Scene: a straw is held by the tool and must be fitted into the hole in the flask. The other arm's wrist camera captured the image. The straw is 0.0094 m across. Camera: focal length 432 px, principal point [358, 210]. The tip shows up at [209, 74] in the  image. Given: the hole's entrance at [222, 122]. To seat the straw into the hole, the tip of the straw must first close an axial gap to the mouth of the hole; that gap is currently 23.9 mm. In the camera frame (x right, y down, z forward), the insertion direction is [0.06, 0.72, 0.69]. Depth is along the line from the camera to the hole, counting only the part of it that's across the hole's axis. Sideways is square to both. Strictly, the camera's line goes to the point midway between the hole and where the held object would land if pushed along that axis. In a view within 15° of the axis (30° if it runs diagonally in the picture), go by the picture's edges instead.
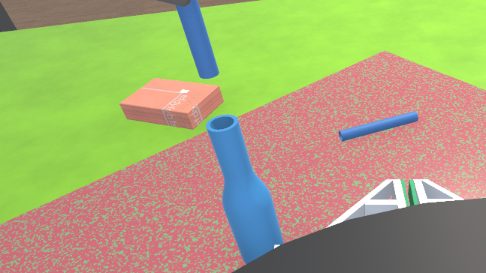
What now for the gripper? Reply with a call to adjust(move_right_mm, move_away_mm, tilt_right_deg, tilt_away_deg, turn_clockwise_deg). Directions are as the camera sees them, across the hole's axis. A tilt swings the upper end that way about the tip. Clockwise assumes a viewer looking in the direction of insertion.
adjust(-1.3, -4.7, 0, 0, 0)
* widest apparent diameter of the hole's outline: 25 px
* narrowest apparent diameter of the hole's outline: 12 px
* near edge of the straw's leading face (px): [210, 78]
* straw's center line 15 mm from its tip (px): [199, 43]
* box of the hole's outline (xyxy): [209, 116, 234, 129]
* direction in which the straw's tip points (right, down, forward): [0.06, 0.72, 0.69]
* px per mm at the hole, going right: 2.0
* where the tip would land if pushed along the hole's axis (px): [223, 117]
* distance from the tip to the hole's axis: 5 mm
